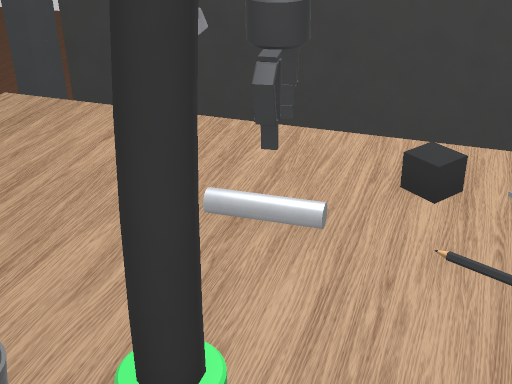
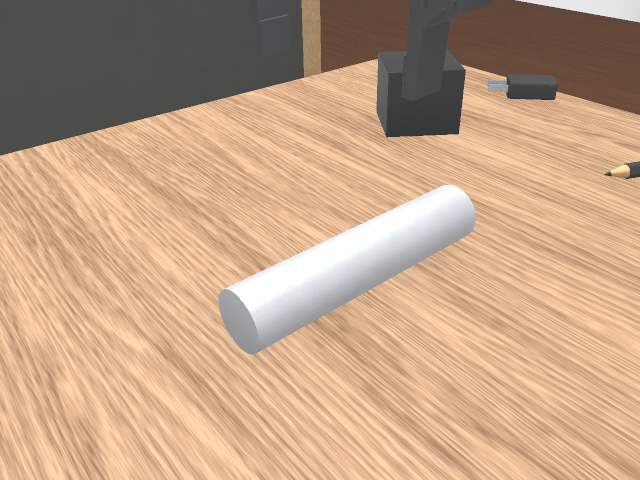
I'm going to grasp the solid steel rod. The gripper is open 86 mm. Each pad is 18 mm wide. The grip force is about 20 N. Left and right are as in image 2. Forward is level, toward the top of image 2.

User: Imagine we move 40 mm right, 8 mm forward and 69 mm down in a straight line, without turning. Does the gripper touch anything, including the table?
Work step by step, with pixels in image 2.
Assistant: Path of the gripper's tip: (339, 70) to (416, 195)
Height above the table: 102 mm to 33 mm
Nothing is in the way.
Answer: No
